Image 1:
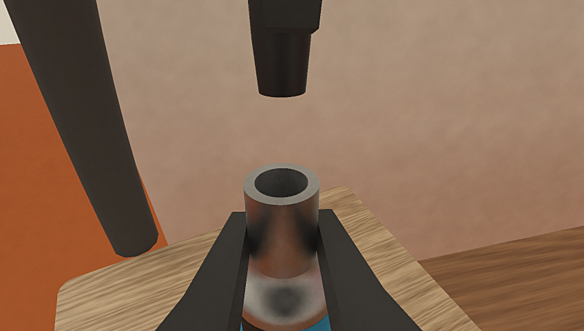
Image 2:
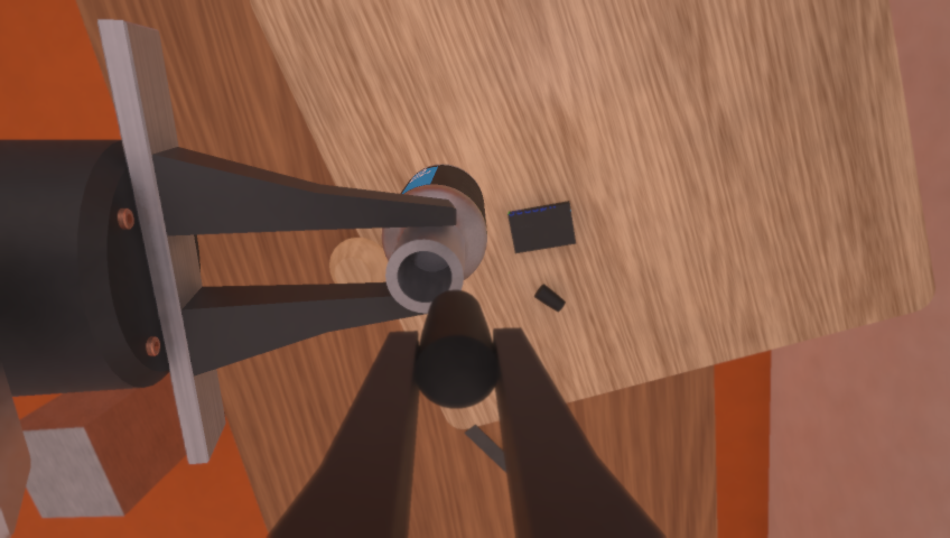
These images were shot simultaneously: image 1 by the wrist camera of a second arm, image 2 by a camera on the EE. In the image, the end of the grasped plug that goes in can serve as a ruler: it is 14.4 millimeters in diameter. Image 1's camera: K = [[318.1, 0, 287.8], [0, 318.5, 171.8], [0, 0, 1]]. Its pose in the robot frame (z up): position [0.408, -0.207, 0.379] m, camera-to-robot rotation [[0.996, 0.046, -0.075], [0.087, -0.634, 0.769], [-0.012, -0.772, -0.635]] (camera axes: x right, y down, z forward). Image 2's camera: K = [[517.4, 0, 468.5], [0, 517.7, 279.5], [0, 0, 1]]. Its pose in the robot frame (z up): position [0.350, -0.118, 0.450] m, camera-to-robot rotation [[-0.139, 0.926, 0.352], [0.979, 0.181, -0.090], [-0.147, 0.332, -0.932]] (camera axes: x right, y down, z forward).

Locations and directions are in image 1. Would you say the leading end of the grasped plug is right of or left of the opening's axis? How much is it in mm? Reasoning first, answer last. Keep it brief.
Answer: Tip at (282, 91), opening at (281, 181)
Gap along the axis ≈ 22.4 mm
Pushed straight in, it lands at (283, 165)
Its miss has a component of 2.9 px right
Scale that way ≈ 3.5 px/mm
Offset = 2.9 / 3.5 = 0.8 mm
Answer: 0.8 mm right
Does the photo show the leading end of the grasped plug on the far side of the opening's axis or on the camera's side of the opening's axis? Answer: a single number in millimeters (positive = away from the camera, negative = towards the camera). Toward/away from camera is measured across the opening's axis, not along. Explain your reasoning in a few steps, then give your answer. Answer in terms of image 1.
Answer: Image 1: tip at (282, 91), opening at (281, 181)
Image 2: tip at (455, 314), opening at (424, 277)
Let g be the gap along the axis, d the offset away from image 1's camera, and s the offset to the right in image 1
s ≈ 0.8 mm
In image 1 it looks 23.6 mm out along the axis: 0.84 g + 0.54 d = 23.6
In image 2 it looks 8.9 mm across the axis (right is positive): 0.97 d + 0.24 s = 8.9
Solving: g = 22.3 mm, d = 9.0 mm
Answer: +9.0
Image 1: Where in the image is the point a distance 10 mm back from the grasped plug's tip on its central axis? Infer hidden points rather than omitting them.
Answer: (281, 50)
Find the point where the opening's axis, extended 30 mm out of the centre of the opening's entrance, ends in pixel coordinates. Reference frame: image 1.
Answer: (278, 69)
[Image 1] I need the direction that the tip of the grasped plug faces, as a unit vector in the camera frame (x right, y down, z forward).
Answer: [0.01, 0.88, 0.48]
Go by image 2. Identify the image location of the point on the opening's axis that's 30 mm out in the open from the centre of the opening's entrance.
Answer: (412, 324)
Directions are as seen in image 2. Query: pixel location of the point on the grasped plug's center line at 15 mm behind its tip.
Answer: (456, 345)
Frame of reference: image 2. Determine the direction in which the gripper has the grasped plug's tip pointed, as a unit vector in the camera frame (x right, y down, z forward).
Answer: [-0.04, -0.35, 0.94]
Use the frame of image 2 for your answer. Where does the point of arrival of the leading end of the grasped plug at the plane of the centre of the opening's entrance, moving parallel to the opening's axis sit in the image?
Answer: (457, 280)
